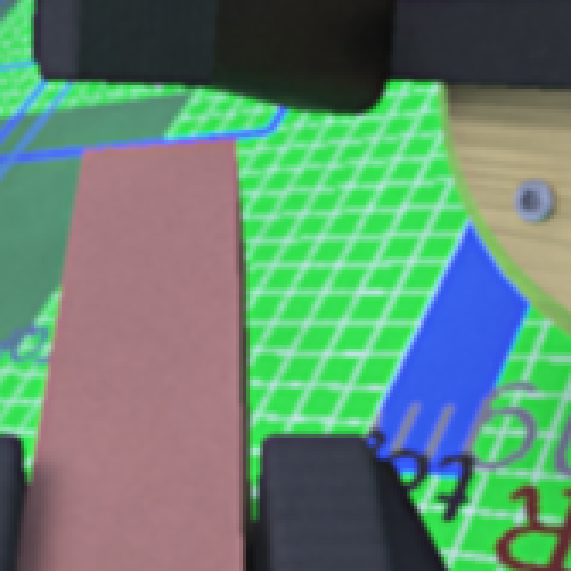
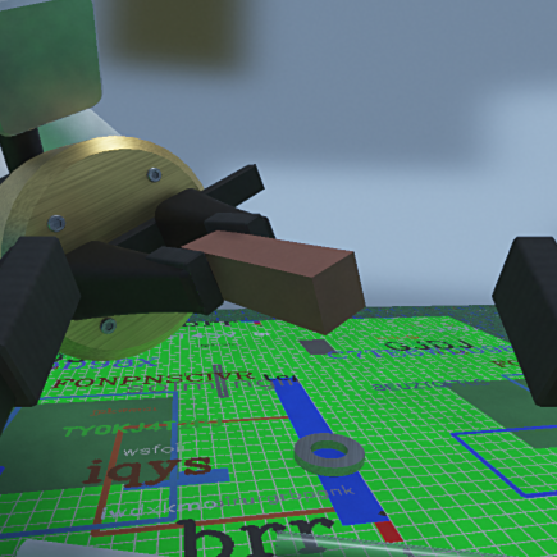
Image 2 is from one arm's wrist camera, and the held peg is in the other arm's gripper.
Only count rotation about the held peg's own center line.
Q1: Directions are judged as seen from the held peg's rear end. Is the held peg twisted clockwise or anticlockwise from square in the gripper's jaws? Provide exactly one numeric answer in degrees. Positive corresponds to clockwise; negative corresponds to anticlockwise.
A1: -6.6
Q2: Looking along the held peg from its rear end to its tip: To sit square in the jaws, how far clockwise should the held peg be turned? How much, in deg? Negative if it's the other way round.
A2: 6.6
